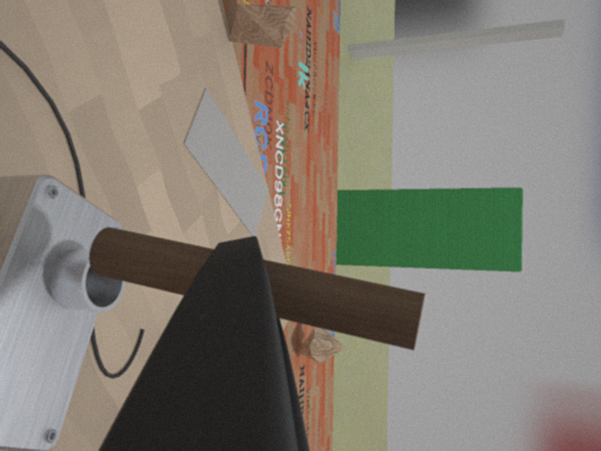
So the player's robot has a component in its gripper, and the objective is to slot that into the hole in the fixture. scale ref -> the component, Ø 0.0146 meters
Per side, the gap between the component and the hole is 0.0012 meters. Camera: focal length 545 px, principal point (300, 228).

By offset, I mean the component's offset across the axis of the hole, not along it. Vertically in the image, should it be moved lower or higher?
Lower
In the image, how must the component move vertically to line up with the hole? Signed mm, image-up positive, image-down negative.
-9 mm
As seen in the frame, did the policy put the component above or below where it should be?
Above
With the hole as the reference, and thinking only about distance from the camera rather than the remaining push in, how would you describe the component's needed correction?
Further from the camera
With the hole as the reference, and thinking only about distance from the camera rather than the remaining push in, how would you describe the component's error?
Closer to the camera than the target
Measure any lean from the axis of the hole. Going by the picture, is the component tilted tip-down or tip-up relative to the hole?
tip-up
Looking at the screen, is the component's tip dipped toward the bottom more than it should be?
No
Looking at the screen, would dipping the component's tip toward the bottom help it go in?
Yes
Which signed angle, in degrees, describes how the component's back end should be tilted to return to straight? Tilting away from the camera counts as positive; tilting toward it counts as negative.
-8°
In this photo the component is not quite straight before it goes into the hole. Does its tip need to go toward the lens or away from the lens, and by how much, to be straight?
Away from the lens, 8°
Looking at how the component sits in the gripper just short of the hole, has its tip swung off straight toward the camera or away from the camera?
Its tip has swung 8° toward the camera.
